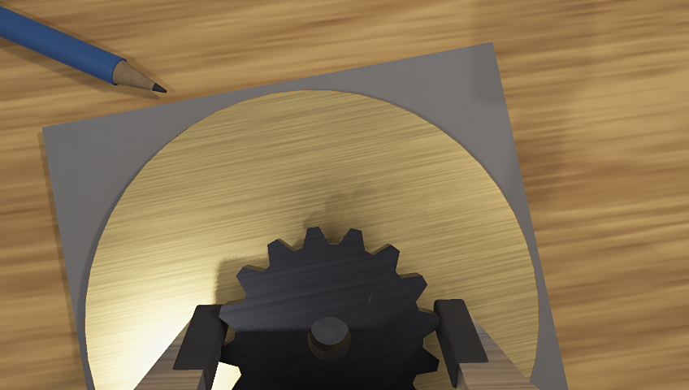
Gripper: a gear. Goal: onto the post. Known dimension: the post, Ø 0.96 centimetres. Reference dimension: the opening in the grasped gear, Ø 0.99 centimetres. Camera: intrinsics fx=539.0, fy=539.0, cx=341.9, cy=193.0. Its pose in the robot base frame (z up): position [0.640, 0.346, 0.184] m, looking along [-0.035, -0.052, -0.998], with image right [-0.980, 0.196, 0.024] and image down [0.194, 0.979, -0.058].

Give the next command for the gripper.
It's lined up and straight, so guide it straight on.
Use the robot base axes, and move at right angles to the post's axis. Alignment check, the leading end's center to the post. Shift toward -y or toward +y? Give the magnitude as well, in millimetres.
0.0 mm
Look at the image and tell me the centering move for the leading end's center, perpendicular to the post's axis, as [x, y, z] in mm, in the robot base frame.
[-0.1, 0.0, 0.0]
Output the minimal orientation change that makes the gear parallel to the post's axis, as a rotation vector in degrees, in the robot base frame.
[0, 0, 0]
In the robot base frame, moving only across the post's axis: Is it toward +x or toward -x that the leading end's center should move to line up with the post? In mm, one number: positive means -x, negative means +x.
0.1
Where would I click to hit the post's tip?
[329, 325]
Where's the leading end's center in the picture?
[329, 331]
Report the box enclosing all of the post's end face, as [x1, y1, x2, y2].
[311, 307, 348, 344]
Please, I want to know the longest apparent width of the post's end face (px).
38
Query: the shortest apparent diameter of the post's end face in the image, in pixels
37
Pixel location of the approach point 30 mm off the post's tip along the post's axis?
[329, 354]
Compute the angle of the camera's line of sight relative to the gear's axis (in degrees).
11
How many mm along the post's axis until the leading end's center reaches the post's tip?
Unclear when looking along the axis: roughly 3 to 19 mm. A look from the side would settle it.
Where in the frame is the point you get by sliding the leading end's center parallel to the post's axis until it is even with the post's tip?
[329, 326]
